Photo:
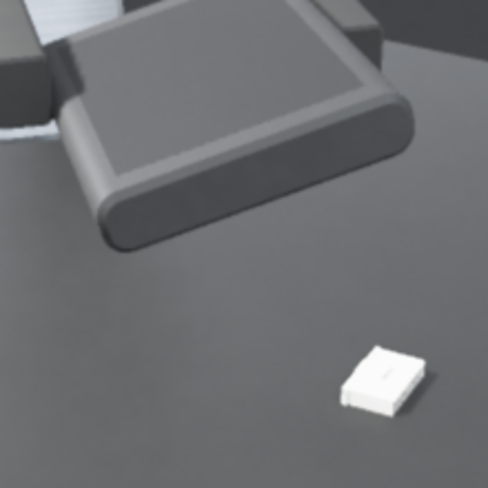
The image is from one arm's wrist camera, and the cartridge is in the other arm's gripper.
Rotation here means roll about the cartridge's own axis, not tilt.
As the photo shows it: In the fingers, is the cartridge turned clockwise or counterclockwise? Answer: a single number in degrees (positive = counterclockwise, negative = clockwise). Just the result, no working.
14
